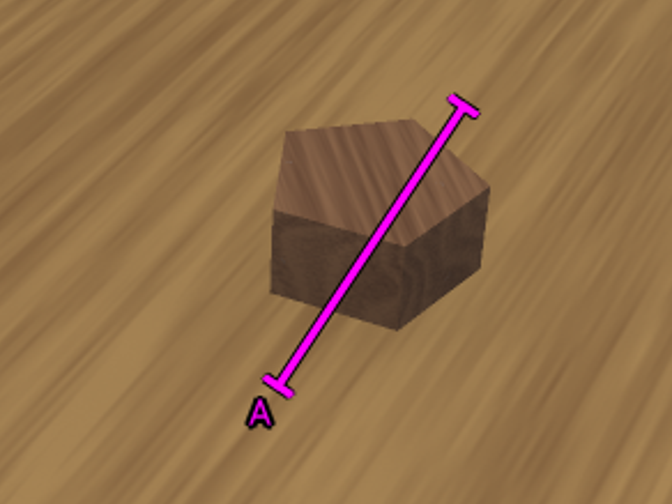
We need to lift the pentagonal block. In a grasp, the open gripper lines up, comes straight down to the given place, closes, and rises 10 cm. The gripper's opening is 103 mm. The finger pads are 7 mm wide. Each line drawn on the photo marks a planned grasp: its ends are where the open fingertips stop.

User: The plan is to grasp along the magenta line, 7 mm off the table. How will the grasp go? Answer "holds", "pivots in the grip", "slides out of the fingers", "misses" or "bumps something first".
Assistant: holds
